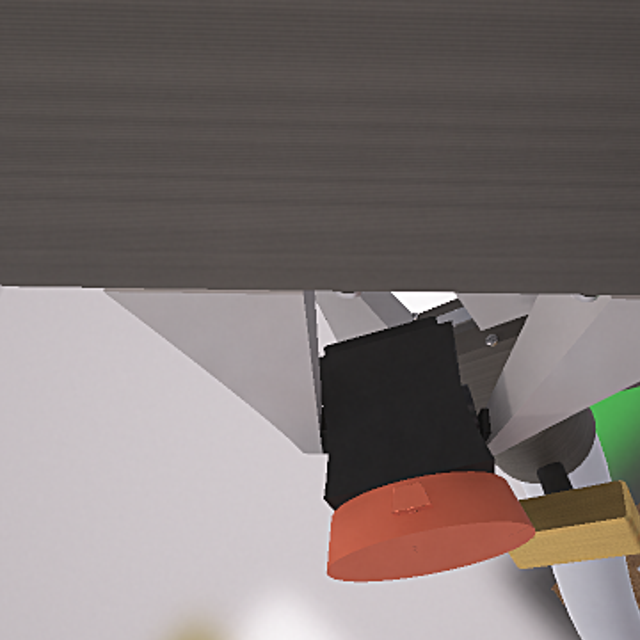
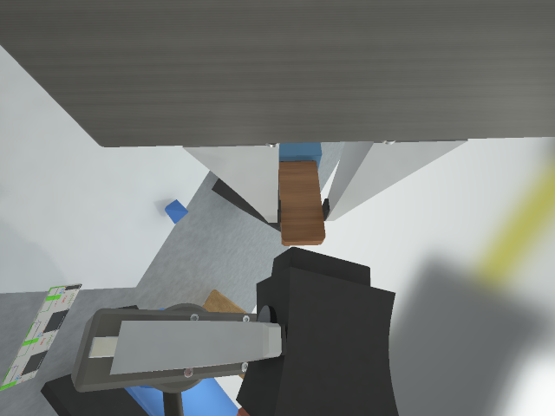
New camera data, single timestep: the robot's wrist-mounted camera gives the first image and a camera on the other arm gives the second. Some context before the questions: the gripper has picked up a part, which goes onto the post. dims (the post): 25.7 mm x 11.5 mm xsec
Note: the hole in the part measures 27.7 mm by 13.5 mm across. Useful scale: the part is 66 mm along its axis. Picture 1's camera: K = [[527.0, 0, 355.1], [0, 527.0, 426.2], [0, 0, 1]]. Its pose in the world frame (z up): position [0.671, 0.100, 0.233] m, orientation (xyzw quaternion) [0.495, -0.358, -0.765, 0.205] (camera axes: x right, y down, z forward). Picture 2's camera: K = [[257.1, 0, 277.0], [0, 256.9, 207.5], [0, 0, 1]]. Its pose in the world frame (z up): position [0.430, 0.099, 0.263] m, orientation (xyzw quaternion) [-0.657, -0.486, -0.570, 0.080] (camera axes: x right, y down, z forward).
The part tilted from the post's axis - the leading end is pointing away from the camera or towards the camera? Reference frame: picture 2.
away
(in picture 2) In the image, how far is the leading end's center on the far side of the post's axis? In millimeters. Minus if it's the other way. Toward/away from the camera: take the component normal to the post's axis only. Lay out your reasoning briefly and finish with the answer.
Picture 2: leading end at (320, 262), post at (303, 243)
Picture 1: leading end at (384, 350), post at (312, 215)
Let g be the gap along the axis, d the offset away from picture 2's camera, and s the offset to the right in picture 2
s ≈ 7.5 mm
In picture 2 it looks 8.4 mm out along the axis: 0.95 g + 0.31 d - 0.01 s = 8.4
In picture 1 it looks 25.6 mm across the axis (right is positive): -0.77 d - 0.64 s = 25.6
Solving: g = 21.8 mm, d = -39.5 mm
Answer: -39.5
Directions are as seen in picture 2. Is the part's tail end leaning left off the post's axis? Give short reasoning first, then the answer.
Leading end at (320, 262)
30 mm back along its center line: (315, 342)
If it were straight, that would be at (328, 343)
The difference has a component of 13.6 px left
At about 2.74 px/mm, that's 13.6 / 2.74 = 5.0 mm
Its tail end leans asin(5.0 / 30) = 10° that way, so its leading end points right
Answer: yes
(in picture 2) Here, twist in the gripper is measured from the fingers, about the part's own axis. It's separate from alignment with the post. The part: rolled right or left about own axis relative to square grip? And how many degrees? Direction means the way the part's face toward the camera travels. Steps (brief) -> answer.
Across its leading end, its midline runs from (281, 252) to (355, 271)
Square in the fingers, that would run from (287, 250) to (348, 273)
So it's rolled about 16° left
Answer: 16 deg left
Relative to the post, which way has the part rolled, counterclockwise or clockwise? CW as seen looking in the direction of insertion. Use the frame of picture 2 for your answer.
clockwise
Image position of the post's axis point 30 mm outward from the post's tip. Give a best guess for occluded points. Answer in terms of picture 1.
(306, 301)
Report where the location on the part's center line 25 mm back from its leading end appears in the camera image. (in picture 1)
(399, 417)
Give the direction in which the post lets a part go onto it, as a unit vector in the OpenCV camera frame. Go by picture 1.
[0.01, -0.90, 0.43]
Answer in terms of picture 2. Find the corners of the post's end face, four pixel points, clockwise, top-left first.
(285, 241), (322, 240), (320, 244), (284, 246)
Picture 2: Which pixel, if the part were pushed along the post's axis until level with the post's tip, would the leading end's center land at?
(315, 215)
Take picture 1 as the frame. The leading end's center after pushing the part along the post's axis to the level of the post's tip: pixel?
(384, 295)
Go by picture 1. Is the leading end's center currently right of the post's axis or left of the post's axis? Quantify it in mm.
22.2 mm right
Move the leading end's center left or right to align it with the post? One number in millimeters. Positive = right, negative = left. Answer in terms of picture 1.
-22.2
